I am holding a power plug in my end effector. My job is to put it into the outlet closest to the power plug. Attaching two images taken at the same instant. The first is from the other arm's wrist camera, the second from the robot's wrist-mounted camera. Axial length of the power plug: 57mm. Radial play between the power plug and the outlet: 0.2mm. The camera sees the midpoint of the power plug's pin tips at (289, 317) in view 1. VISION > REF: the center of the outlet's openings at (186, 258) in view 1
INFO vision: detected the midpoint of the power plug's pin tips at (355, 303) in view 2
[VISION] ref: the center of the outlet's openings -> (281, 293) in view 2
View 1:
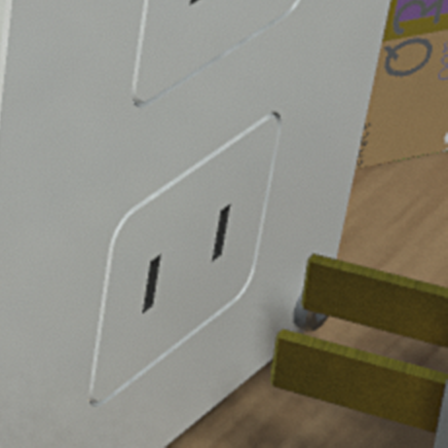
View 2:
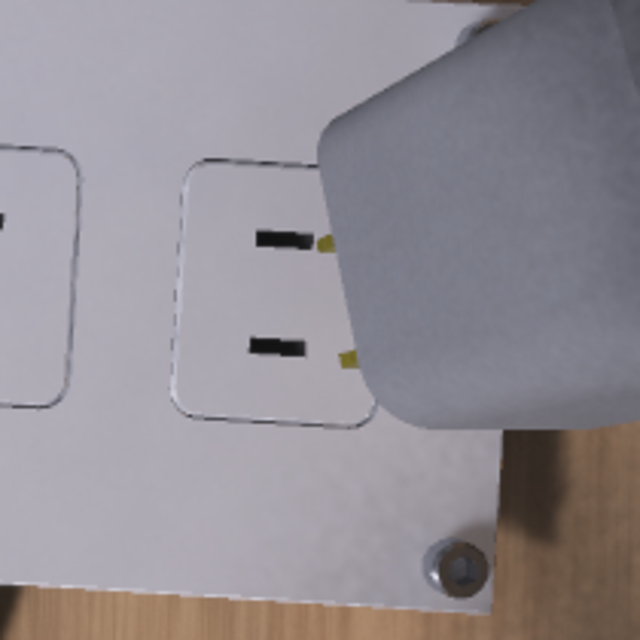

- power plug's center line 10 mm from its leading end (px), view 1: (392, 345)
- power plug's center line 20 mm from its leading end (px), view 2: (484, 258)
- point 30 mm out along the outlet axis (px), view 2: (470, 321)
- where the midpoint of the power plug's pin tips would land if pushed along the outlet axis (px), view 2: (287, 293)
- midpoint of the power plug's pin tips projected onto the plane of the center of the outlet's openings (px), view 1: (186, 263)
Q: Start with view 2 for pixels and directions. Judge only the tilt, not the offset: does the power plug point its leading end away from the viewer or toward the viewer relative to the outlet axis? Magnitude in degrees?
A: away, 4 degrees
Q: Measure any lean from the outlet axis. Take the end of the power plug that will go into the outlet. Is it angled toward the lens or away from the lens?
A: Away from the lens
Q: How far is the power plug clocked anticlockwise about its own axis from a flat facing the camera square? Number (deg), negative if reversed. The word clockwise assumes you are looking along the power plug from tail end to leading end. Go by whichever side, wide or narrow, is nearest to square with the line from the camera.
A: -19
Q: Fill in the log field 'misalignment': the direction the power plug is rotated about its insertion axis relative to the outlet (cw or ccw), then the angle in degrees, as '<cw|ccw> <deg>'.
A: ccw 4
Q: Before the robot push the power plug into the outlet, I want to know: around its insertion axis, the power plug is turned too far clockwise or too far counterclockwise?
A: Too far counterclockwise
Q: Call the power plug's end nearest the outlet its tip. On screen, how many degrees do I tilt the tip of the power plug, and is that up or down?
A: 18°, up
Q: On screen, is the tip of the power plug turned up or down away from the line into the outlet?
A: down
